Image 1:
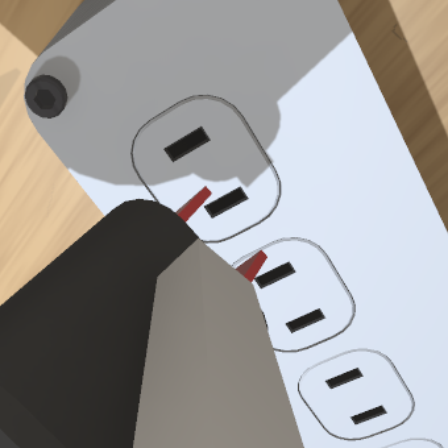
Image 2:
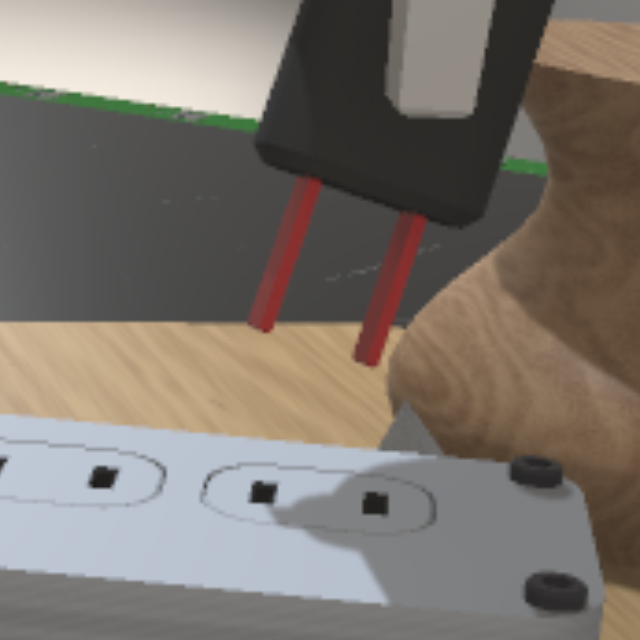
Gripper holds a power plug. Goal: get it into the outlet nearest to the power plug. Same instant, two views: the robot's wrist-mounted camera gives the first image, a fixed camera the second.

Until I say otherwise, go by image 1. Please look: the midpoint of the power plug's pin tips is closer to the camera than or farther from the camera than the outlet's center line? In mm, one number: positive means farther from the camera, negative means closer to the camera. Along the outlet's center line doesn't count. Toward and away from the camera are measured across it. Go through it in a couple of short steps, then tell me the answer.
Image 1: leading end at [223, 231], outlet at [207, 174]
Image 2: leading end at [311, 347], outlet at [319, 498]
Let g be the gap along the axis, d the offset away from image 1's camera, and s the offset to the right in image 1
s ≈ 3.3 mm
In image 1 it looks 8.3 mm out along the axis: 0.43 g + 0.9 d - 0.03 s = 8.3
In image 2 it looks 16.2 mm out along the axis: 0.95 g + 0.18 d - 0.25 s = 16.2
Solving: g = 17.8 mm, d = 0.8 mm
Answer: +0.8
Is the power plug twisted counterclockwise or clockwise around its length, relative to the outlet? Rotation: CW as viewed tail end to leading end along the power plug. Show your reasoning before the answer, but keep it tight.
Across its leading end, its midline runs from [192, 196] to [253, 266]
Matched to the outlet, that would run from [200, 191] to [245, 270]
So it's rolled about 14° counterclockwise
Answer: Counterclockwise
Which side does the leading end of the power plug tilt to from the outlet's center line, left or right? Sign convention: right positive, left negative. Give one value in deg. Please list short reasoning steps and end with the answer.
Leading end at [223, 231]
30 mm back along its center line: [139, 338]
If it were straight, that would be at [218, 360]
The difference has a component of 80.0 px left
At about 8.46 px/mm, that's 80.0 / 8.46 = 9.5 mm
Its tail end leans asin(9.5 / 30) = 18° that way, so its leading end points right
Answer: +18
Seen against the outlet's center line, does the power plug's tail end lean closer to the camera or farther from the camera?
Closer
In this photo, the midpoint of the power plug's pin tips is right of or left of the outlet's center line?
Right
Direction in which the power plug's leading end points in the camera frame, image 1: [0.36, -0.52, 0.77]
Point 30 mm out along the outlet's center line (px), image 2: [347, 237]
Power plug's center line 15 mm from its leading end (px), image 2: [354, 218]
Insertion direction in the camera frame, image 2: [-0.11, 0.99, 0.10]
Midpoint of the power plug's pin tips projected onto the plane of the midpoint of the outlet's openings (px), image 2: [295, 502]
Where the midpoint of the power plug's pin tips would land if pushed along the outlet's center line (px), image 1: [225, 180]
